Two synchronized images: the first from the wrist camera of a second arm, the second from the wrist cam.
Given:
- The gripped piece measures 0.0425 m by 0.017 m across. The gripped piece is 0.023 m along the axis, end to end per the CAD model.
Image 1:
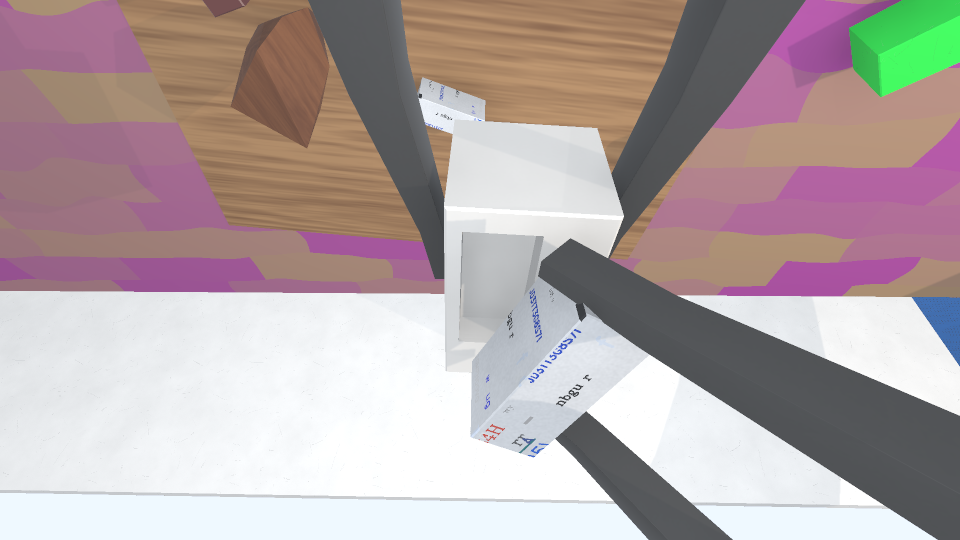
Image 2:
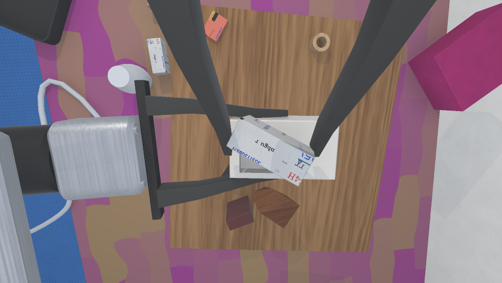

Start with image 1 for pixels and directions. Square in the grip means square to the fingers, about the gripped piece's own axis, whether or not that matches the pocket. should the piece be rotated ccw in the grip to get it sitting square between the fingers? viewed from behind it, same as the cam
yes
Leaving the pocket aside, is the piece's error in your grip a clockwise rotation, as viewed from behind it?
Yes
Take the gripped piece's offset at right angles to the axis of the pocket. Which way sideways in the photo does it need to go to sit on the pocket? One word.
left
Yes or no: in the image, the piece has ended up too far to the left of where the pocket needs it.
No
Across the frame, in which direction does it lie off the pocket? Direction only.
right
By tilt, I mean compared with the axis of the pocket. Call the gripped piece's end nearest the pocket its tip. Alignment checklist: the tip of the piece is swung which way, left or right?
left
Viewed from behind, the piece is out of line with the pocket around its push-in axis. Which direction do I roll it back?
Counterclockwise
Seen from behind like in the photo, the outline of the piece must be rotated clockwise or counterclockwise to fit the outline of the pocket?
counterclockwise
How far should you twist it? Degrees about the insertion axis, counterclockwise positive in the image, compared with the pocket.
+26
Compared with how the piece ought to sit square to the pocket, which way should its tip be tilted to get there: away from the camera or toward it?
Toward it
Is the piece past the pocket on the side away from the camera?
Yes
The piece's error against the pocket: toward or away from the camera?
Away
